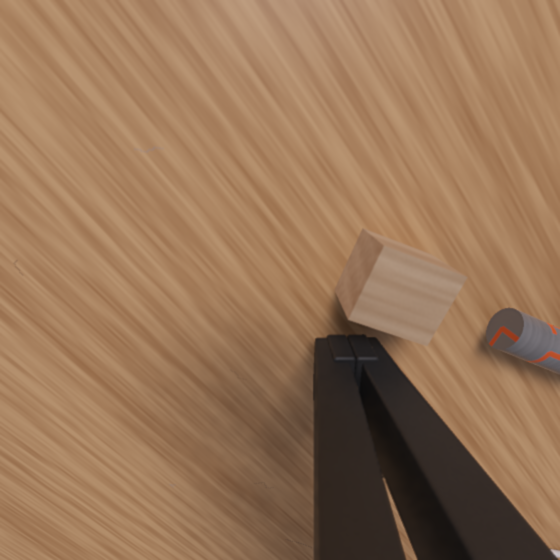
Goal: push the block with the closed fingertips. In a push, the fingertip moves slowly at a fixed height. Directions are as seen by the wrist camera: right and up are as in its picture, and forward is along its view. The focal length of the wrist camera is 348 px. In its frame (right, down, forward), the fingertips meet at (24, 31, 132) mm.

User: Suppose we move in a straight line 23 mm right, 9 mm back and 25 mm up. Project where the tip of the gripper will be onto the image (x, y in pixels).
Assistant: (414, 295)

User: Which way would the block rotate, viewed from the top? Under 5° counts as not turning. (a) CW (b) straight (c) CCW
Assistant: c
